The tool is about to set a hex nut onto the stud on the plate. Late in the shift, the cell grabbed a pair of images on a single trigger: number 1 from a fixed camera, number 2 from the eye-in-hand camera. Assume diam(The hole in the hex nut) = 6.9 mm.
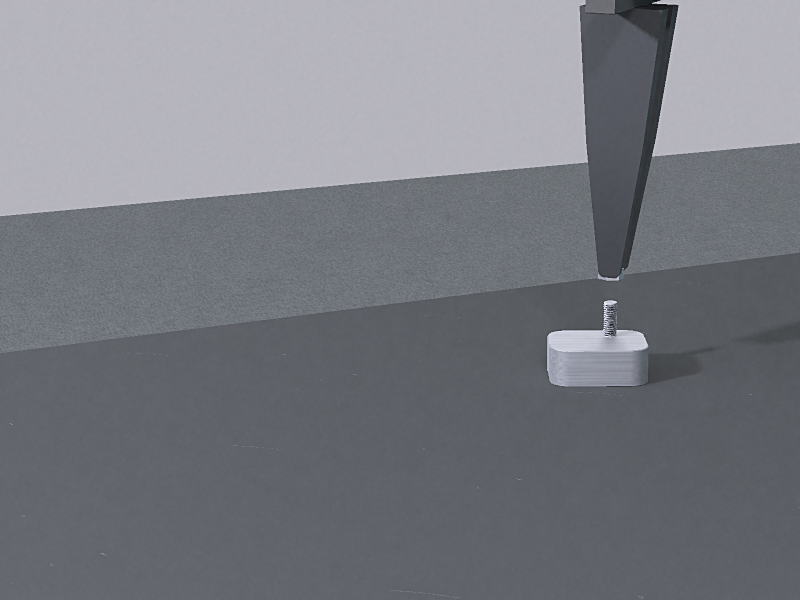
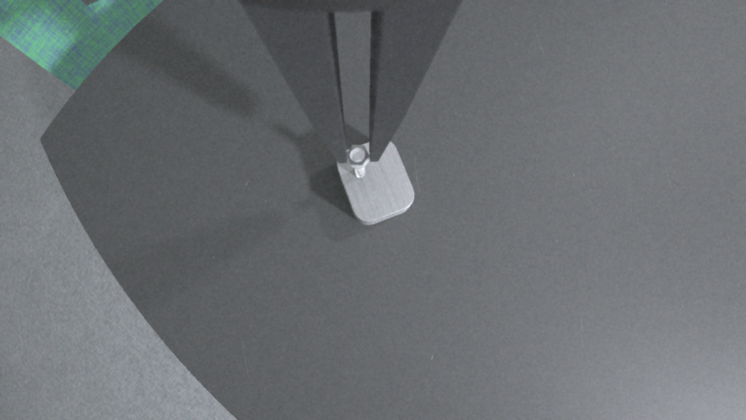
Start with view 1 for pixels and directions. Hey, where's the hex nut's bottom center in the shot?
(610, 279)

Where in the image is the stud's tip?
(610, 302)

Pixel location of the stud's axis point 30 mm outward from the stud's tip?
(611, 234)

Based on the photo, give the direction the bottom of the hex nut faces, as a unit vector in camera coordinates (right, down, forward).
[-0.03, 0.99, 0.11]

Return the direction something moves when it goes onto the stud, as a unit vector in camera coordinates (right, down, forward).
[0.02, 0.97, 0.24]

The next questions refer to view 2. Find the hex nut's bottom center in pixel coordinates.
(359, 158)

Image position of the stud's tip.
(358, 164)

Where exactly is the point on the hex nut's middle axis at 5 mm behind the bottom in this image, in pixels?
(357, 155)

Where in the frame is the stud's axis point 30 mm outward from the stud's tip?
(357, 143)

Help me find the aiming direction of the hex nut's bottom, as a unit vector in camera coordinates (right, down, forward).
[0.11, 0.16, 0.98]

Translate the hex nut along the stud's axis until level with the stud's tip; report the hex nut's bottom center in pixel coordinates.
(359, 164)

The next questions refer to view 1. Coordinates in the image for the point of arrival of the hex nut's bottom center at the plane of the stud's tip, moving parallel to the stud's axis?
(610, 302)

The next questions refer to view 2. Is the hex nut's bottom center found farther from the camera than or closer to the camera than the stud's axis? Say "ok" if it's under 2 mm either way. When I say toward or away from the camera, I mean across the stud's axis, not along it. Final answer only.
ok
